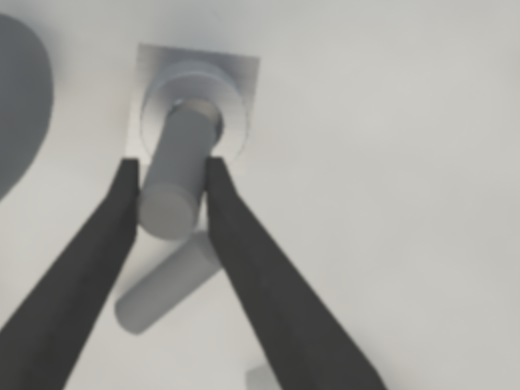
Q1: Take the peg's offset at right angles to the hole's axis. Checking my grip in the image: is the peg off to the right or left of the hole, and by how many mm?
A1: Left, 1 mm

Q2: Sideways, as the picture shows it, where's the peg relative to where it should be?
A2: Too far left

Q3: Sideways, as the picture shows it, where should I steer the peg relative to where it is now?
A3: Further right

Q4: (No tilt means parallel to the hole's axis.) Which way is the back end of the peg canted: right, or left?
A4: It's canted left.

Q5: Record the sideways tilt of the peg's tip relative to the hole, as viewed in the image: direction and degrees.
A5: Right, 9°

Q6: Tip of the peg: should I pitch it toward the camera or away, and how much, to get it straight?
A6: Away, 8°

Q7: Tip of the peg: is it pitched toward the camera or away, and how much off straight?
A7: Toward, 8°
